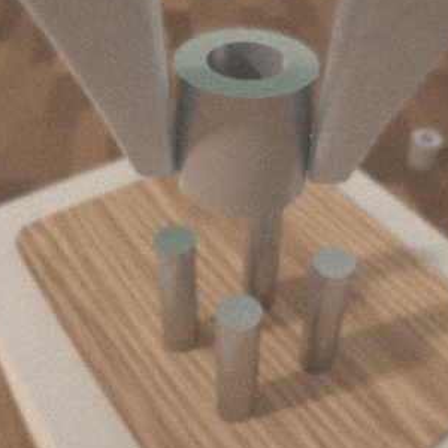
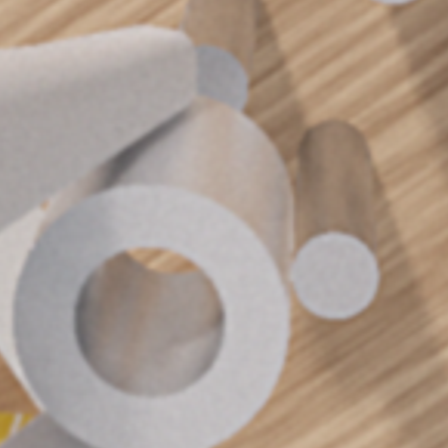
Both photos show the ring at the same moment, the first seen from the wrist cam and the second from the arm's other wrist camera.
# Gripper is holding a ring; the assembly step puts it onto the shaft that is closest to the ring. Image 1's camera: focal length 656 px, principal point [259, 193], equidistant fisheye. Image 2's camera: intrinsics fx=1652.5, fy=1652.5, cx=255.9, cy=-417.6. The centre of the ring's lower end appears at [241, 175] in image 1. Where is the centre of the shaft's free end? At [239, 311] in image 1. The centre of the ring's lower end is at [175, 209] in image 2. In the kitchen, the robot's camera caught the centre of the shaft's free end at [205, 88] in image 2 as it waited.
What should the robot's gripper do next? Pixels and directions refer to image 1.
It's lined up and straight, so guide it straight on.
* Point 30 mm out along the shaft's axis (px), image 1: [244, 181]
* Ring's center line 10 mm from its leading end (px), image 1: [243, 118]
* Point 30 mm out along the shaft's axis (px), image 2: [176, 209]
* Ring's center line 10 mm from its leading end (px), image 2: [162, 263]
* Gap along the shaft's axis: 31 mm
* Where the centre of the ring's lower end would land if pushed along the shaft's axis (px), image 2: [204, 83]
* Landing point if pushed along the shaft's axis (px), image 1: [236, 311]
